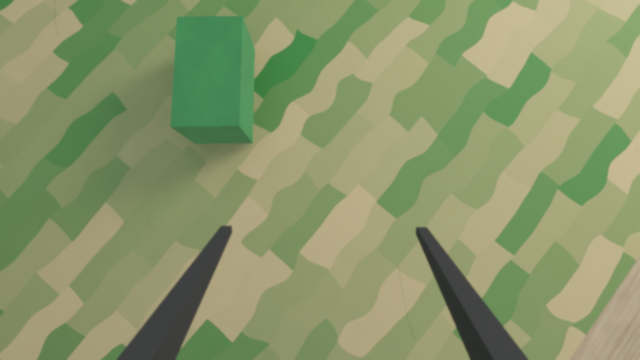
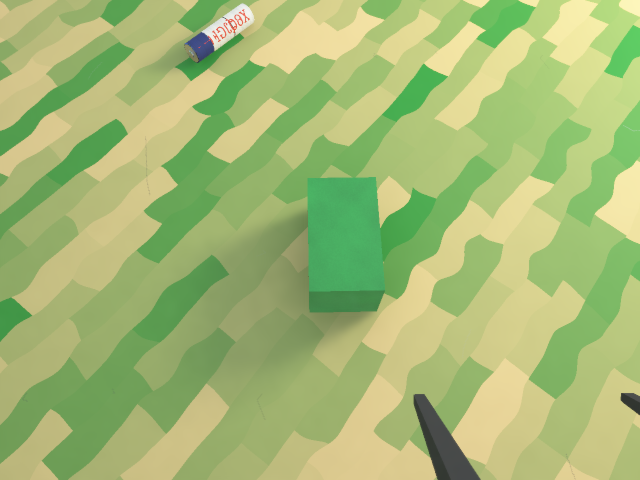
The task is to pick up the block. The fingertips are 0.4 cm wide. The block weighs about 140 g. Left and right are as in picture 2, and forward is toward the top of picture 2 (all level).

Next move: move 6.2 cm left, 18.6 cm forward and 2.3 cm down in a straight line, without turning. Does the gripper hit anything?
No.
